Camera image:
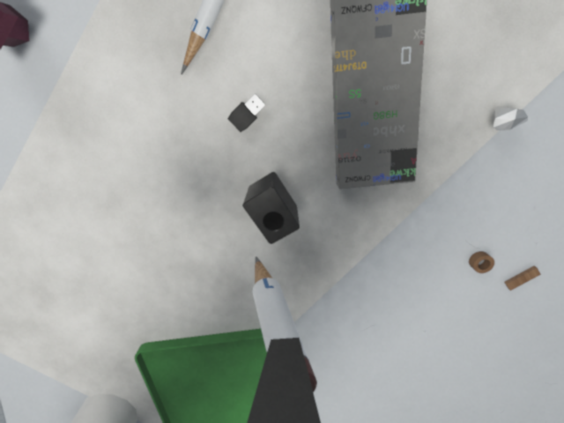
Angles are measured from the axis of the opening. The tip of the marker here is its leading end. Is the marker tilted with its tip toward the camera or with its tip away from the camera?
It's tilted 2° with its tip away from the camera.
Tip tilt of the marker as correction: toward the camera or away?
As correction, the tip should be tilted 2° toward the camera.
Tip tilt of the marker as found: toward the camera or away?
As found, the tip is tilted 2° away from the camera.
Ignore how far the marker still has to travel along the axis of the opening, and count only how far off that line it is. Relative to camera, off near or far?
Near
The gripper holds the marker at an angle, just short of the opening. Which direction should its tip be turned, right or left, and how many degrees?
Right, 13 degrees
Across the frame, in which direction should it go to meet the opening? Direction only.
right
